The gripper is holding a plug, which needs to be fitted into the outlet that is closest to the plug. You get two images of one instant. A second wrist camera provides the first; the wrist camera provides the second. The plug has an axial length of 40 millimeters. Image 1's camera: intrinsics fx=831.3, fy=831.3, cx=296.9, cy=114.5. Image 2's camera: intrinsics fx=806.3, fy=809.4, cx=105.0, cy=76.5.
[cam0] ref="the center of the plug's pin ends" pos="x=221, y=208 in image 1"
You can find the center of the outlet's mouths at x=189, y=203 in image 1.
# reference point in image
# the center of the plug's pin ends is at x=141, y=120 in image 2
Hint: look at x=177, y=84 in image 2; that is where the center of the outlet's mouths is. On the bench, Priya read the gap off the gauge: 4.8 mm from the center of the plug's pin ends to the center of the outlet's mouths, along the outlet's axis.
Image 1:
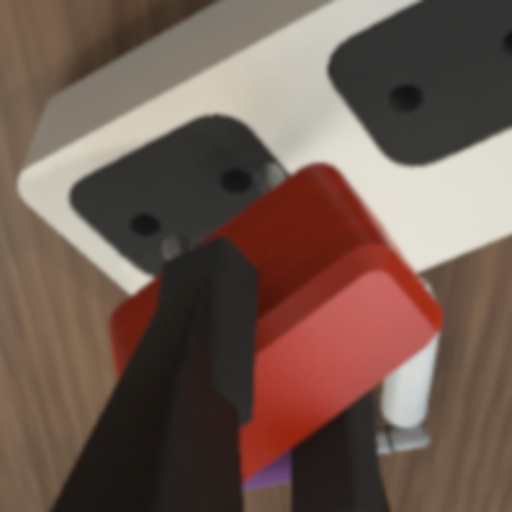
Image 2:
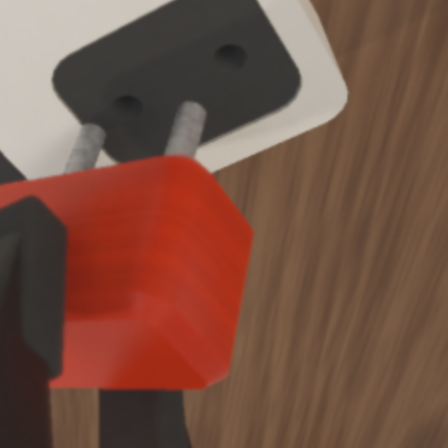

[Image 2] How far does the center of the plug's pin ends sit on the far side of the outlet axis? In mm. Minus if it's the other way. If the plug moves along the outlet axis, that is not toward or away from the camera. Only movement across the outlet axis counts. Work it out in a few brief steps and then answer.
Image 2: tip at x=141, y=120, outlet at x=177, y=84
Image 1: tip at x=221, y=208, outlet at x=189, y=203
Let g be the gap along the axis, d the offset away from image 2's camera, and s the offset to the right in image 2
s ≈ -6.3 mm
In image 2 it looks 5.0 mm out along the axis: 0.62 g + 0.78 d + 0.03 s = 5.0
In image 1 it looks 0.1 mm out along the axis: 0.69 g - 0.69 d + 0.21 s = 0.1
Solving: g = 4.9 mm, d = 2.8 mm
Final answer: 2.8
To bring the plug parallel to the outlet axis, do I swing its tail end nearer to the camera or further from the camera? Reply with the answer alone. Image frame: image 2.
nearer
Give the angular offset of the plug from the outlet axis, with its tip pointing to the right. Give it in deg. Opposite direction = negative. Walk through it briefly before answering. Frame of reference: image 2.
Tip at x=141, y=120
30 mm back along its center line: x=87, y=285
If it were straight, that would be at x=152, y=271
The difference has a component of 68.2 px to the left
At about 7.51 px/mm, that's 68.2 / 7.51 = 9.1 mm
Its tail end leans asin(9.1 / 30) = 18° that way, so its tip points to the right
Final answer: 18
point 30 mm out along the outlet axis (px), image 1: x=170, y=351
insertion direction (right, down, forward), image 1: [-0.01, -0.61, 0.79]
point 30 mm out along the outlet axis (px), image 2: x=195, y=224
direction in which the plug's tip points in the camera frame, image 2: [0.27, -0.71, 0.65]
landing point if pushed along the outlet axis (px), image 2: x=139, y=101
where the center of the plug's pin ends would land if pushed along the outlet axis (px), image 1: x=223, y=188
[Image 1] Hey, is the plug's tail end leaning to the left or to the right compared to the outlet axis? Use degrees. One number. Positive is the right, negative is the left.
15
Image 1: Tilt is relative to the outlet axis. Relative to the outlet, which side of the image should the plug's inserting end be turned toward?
Right
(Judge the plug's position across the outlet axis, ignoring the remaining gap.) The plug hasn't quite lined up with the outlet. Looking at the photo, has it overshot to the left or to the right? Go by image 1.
It has overshot to the right.
